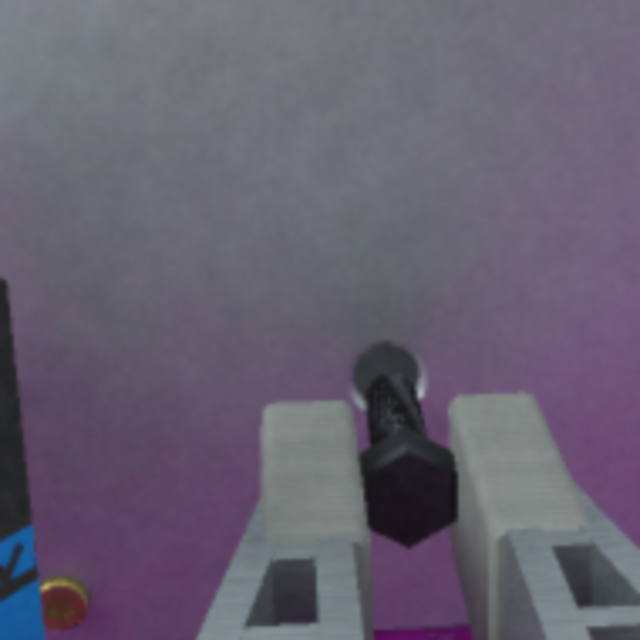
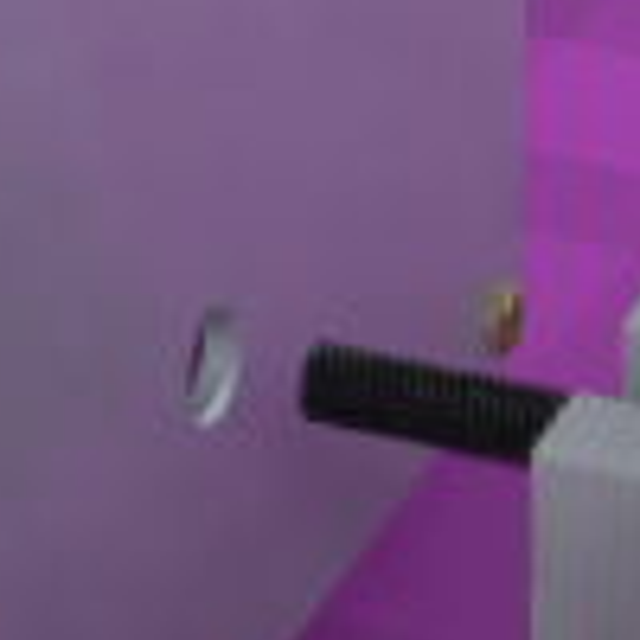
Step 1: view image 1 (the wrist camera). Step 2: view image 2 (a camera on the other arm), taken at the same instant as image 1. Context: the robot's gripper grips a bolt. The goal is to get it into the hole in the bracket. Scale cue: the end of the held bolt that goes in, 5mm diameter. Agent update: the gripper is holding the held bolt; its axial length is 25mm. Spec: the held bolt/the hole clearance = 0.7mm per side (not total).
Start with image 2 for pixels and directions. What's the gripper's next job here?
It's lined up and straight, so guide it straight in.
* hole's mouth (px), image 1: [387, 379]
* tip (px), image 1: [391, 397]
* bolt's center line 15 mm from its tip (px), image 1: [400, 453]
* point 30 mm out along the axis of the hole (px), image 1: [409, 494]
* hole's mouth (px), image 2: [215, 363]
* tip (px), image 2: [313, 379]
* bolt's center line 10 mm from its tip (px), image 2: [473, 414]
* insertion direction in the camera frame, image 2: [-0.94, -0.22, 0.27]
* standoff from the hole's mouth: 6 mm
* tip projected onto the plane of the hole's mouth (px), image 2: [215, 359]
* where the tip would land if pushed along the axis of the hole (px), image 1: [387, 376]
